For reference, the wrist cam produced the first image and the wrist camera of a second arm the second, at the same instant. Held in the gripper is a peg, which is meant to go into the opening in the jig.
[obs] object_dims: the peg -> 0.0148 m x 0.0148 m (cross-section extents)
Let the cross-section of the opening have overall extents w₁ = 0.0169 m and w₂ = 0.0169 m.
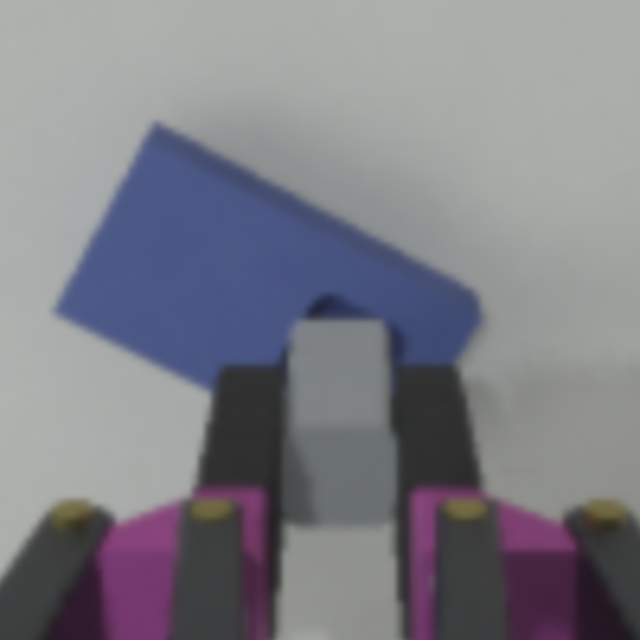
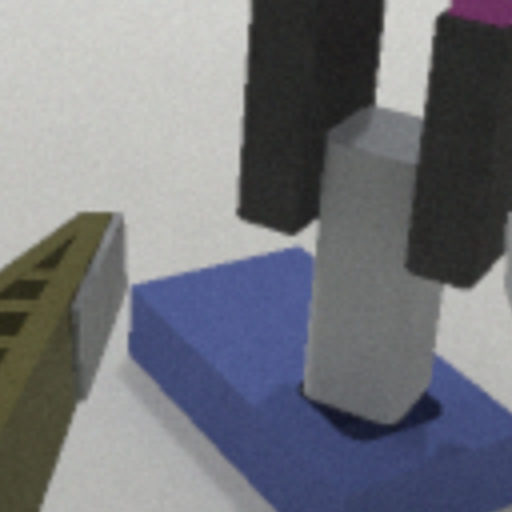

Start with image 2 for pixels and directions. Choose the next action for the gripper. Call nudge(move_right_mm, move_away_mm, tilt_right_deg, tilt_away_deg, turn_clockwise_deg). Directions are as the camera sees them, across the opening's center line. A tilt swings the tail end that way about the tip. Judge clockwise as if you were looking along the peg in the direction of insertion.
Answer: nudge(0.6, 0.2, 0, 0, 29)
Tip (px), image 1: (338, 363)
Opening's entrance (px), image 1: (341, 355)
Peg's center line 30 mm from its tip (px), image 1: (338, 448)
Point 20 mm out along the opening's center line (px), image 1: (342, 408)
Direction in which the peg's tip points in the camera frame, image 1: [0.00, -0.28, 0.96]
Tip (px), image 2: (367, 385)
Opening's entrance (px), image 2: (369, 398)
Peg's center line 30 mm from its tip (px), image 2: (389, 194)
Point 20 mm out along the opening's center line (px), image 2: (384, 275)
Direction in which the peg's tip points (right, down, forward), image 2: [-0.08, 0.90, 0.42]
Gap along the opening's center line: 2.3 mm
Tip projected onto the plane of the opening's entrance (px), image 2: (365, 398)
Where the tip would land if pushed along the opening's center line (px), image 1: (338, 357)
